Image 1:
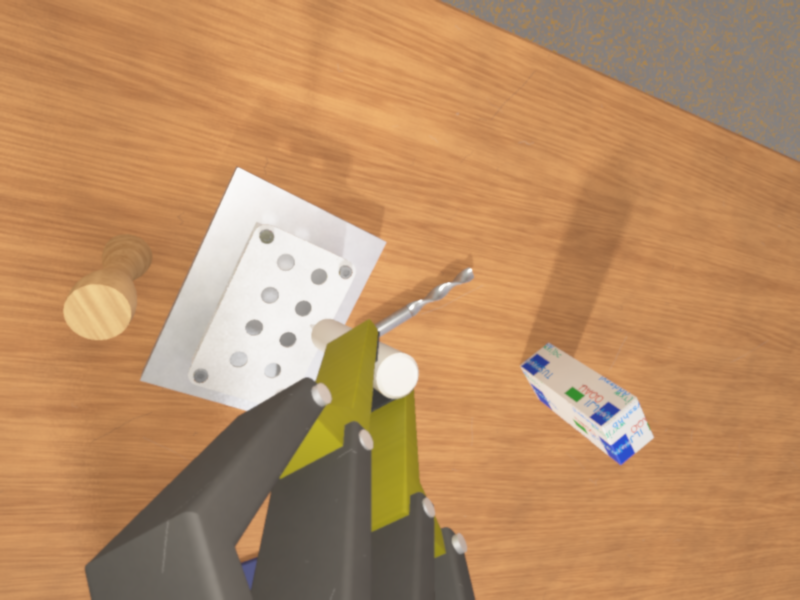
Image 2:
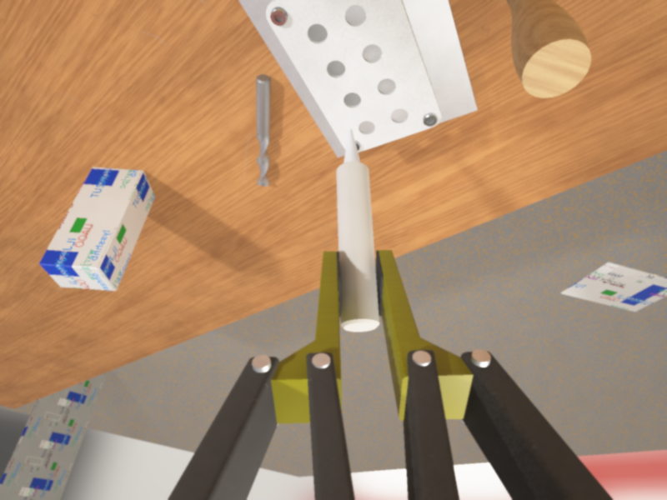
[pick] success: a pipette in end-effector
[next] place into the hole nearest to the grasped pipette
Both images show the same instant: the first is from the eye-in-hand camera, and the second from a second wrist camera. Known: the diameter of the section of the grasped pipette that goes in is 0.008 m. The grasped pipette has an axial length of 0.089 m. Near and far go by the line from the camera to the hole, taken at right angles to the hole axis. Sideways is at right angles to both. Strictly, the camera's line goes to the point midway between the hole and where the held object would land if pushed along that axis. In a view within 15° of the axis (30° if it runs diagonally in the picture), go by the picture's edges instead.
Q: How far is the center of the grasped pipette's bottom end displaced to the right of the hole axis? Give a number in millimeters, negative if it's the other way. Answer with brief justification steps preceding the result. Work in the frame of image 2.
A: Leading end at (350, 130), hole at (352, 100)
Gap along the axis ≈ 22.7 mm
Pushed straight in, it lands at (352, 99)
Its miss has a component of 0.1 px to the left
Scale that way ≈ 2.11 px/mm
Offset = 0.1 / 2.11 = 0.0 mm
So: 0.0
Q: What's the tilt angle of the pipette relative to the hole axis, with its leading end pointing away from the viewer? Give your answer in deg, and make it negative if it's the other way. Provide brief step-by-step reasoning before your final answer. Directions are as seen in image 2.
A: Leading end at (350, 130)
50 mm back along its center line: (355, 229)
If it were straight, that would be at (345, 216)
The difference has a component of 15.1 px away from the viewer
At about 1.67 px/mm, that's 15.1 / 1.67 = 9.0 mm
Its tail end leans asin(9.0 / 50) = 10° that way, so its leading end points toward the viewer
So: -10
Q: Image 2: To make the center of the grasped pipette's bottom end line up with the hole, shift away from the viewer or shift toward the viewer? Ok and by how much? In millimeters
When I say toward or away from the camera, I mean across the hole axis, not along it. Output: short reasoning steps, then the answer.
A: Image 2: leading end at (350, 130), hole at (352, 100)
Image 1: leading end at (311, 325), hole at (303, 308)
Let g be the gap along the axis, d the offset away from image 2's camera, and s the offset to the right in image 2
s ≈ -0.1 mm
In image 2 it looks 12.3 mm out along the axis: 0.57 g + 0.82 d = 12.3
In image 1 it looks -0.7 mm across the axis (right is positive): 0.99 d - 0.15 s = -0.7
Solving: g = 22.6 mm, d = -0.7 mm
So: 0.7 mm away
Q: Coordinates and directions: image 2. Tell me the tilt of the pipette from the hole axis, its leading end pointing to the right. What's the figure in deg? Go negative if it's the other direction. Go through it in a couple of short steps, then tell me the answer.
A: Leading end at (350, 130)
50 mm back along its center line: (355, 229)
If it were straight, that would be at (345, 216)
The difference has a component of 10.9 px to the right
At about 2.6 px/mm, that's 10.9 / 2.6 = 4.2 mm
Its tail end leans asin(4.2 / 50) = 5° that way, so its leading end points to the left
So: -5
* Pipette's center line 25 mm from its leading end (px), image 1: (329, 336)
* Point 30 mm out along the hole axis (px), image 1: (316, 330)
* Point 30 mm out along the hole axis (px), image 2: (349, 142)
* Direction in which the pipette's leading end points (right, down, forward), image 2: [-0.03, -0.91, 0.42]
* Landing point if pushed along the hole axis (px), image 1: (302, 309)
